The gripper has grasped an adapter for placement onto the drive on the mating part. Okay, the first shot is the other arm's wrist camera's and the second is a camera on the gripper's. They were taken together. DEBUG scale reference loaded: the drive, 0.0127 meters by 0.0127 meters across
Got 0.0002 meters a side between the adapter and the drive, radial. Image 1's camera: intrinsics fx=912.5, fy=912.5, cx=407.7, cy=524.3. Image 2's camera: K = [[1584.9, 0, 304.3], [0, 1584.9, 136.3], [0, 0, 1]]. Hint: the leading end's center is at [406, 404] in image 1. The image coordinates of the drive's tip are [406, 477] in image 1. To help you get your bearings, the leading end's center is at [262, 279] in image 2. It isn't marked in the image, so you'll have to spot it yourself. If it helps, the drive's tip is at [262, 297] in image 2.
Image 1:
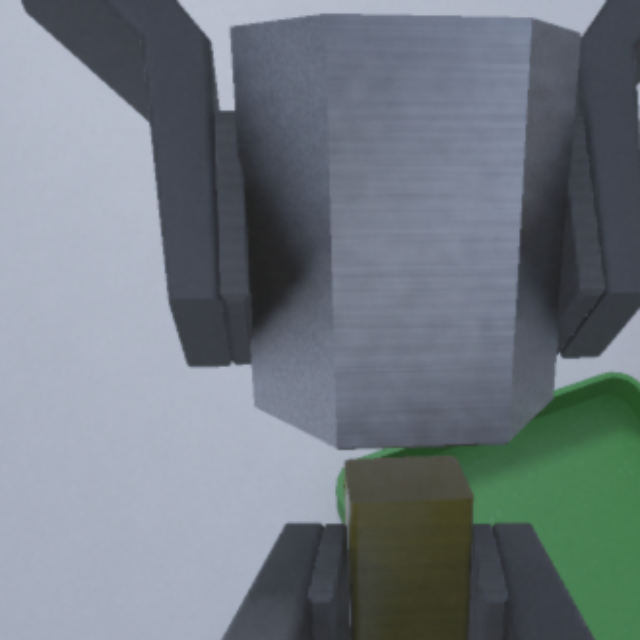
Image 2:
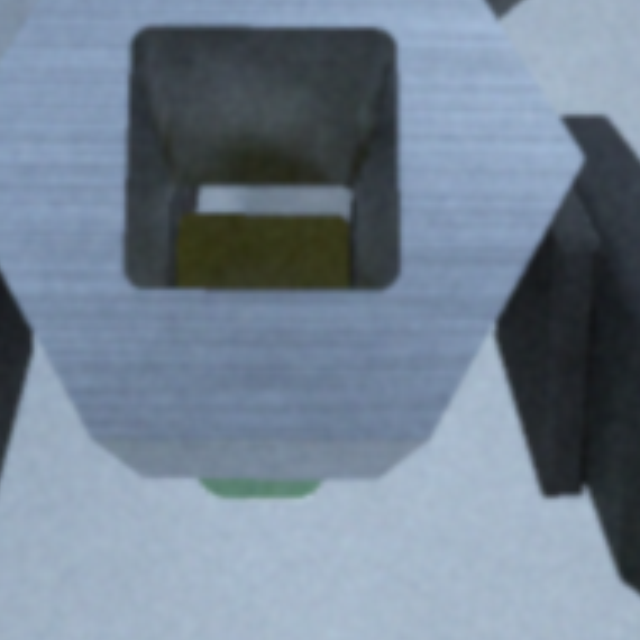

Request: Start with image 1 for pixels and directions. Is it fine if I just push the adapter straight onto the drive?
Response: Yes. It's lined up and straight, so guide it straight on.

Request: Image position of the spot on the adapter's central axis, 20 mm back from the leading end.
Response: [407, 199]

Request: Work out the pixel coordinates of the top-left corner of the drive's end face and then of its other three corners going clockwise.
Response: [343, 459], [455, 455], [475, 498], [349, 503]

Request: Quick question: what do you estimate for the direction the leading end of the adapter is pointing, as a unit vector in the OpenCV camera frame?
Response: [-0.01, 0.91, 0.41]

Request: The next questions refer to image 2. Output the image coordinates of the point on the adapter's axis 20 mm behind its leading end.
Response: [262, 217]

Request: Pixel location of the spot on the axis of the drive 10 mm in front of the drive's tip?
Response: [262, 273]

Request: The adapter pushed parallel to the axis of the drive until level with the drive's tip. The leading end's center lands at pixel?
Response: [262, 298]

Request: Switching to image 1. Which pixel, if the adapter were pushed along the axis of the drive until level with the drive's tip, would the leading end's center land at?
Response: [405, 477]

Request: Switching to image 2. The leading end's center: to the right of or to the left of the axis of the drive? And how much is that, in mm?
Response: 0.0 mm
